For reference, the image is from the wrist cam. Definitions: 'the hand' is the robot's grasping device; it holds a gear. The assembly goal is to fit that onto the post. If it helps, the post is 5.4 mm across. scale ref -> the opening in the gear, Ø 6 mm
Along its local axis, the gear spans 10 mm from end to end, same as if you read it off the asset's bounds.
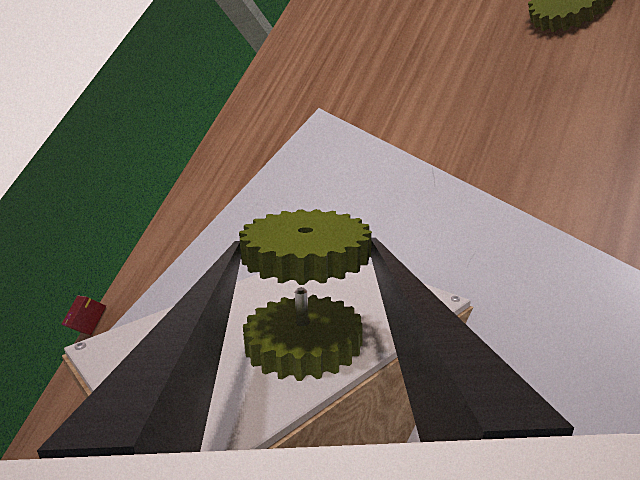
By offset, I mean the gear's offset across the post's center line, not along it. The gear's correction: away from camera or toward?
Away from the camera.
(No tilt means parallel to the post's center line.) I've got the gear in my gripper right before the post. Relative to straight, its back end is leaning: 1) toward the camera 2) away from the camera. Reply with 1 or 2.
1
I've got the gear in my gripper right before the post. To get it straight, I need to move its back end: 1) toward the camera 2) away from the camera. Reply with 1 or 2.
2
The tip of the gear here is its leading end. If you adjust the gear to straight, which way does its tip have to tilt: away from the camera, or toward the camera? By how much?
Toward the camera, 2 degrees
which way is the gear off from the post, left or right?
right
